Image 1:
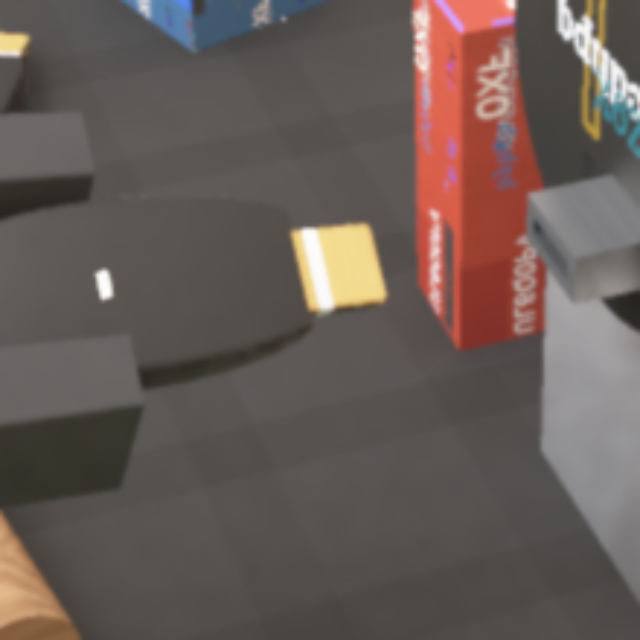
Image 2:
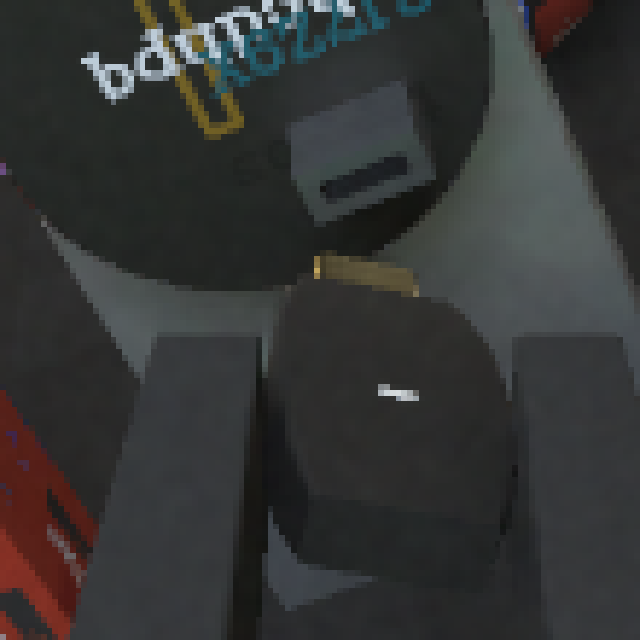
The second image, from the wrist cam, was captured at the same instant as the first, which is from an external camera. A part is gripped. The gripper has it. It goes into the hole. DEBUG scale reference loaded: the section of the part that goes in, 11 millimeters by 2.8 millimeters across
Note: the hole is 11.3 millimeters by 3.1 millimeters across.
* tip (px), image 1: (374, 265)
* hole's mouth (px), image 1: (550, 248)
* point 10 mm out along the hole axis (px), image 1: (481, 265)
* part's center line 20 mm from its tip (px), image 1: (229, 282)
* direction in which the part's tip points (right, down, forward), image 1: [0.91, -0.10, 0.41]
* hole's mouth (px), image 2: (365, 178)
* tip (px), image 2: (365, 272)
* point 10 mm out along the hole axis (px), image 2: (371, 222)
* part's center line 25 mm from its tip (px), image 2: (378, 377)
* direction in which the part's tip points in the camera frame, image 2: [-0.08, -0.39, 0.92]
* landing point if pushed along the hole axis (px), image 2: (349, 154)
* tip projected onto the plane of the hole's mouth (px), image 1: (550, 224)

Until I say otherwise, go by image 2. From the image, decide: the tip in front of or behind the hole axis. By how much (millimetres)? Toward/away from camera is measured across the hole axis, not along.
in front, 3.5 mm

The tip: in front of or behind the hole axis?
in front

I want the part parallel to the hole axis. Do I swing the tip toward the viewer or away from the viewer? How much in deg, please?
toward, 10°

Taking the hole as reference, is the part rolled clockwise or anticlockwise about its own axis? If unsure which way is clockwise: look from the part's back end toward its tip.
clockwise

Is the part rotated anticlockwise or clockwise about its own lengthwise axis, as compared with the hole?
clockwise

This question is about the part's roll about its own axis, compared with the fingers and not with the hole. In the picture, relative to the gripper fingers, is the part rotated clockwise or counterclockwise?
It's rotated clockwise.
